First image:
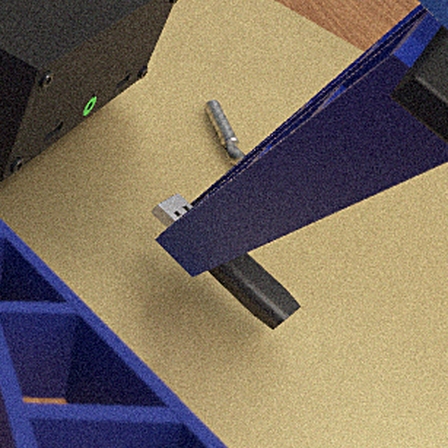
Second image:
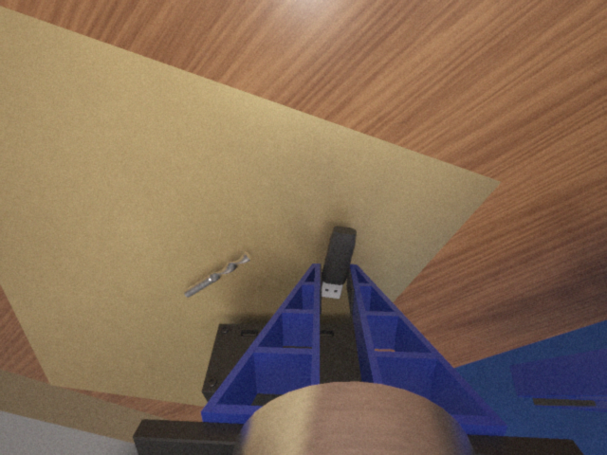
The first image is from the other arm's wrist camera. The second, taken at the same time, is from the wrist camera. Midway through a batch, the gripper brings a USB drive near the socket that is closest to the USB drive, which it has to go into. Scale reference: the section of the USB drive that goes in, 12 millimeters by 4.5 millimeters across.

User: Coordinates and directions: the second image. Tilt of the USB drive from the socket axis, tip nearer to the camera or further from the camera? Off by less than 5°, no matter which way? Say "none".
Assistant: nearer

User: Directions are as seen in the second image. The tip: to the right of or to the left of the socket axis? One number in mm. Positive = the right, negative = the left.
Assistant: +1.7

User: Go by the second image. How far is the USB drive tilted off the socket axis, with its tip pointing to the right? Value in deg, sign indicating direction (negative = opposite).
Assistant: -8

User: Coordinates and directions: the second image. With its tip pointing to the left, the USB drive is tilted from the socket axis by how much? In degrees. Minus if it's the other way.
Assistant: +8

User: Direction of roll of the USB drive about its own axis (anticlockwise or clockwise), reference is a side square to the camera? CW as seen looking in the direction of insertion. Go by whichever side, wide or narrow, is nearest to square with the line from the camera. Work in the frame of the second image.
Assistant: anticlockwise
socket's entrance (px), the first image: (53, 132)
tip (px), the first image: (164, 202)
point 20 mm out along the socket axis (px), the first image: (103, 161)
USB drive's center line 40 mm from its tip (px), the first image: (268, 300)
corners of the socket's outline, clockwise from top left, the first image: (46, 133), (63, 120), (60, 131), (42, 144)
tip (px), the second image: (329, 295)
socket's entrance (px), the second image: (324, 333)
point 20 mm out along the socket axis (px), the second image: (325, 317)
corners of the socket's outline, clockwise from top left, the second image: (316, 330), (333, 330), (333, 336), (316, 336)
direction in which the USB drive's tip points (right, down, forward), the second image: [-0.13, 0.86, 0.50]
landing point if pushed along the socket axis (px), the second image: (327, 333)
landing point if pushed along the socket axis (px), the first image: (50, 134)
